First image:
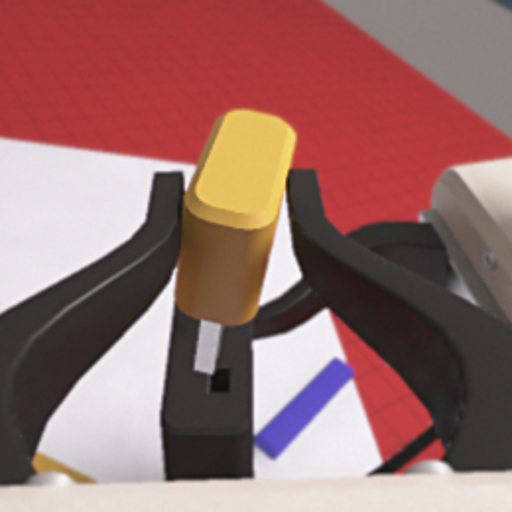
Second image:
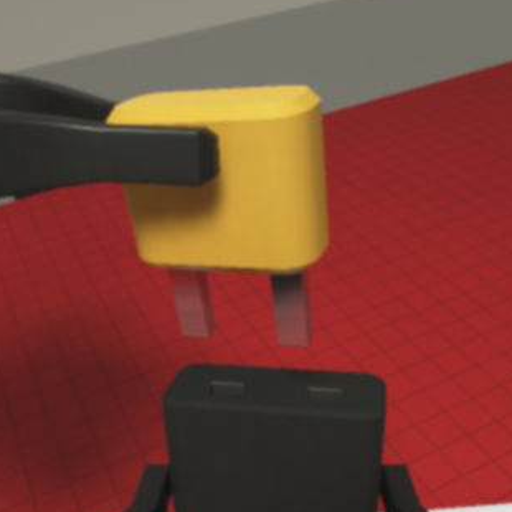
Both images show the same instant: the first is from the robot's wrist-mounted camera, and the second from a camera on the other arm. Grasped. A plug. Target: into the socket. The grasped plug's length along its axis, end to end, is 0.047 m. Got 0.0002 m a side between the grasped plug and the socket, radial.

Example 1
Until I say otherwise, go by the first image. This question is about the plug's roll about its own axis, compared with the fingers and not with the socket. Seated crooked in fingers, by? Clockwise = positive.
+13°
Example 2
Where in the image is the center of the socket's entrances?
(220, 342)
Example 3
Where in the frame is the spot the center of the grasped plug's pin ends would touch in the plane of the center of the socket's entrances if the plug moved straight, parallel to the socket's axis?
(219, 361)
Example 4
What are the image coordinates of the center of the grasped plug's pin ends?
(218, 321)
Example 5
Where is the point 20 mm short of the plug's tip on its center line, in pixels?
(228, 257)
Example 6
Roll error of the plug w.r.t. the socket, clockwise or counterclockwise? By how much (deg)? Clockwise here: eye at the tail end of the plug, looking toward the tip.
11° clockwise
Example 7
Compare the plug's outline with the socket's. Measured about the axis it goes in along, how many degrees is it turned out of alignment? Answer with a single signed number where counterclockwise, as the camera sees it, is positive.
-11 degrees
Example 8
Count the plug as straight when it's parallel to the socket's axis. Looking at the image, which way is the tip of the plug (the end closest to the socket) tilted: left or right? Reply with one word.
left
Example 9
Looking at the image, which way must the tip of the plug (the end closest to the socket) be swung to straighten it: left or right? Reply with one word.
right
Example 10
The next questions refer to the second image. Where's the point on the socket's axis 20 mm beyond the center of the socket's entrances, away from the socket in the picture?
(272, 304)
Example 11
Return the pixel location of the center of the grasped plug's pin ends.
(246, 338)
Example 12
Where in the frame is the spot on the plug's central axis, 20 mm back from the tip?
(232, 248)
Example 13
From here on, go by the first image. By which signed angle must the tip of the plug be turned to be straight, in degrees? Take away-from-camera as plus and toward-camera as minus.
-5°
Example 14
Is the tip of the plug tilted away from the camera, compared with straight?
Yes
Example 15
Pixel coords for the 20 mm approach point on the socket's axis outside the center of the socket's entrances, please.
(218, 277)
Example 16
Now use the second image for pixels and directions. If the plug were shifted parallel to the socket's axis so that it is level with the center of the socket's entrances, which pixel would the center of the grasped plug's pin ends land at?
(248, 389)
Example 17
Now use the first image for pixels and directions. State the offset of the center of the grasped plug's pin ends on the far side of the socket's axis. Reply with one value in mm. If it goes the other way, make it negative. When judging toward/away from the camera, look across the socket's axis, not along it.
-5.7
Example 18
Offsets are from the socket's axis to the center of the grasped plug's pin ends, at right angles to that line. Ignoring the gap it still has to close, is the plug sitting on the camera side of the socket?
Yes
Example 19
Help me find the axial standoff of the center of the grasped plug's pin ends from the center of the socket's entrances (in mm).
12.2
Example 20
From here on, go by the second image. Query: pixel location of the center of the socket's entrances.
(273, 391)
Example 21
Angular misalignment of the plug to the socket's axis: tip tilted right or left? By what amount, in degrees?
6° right
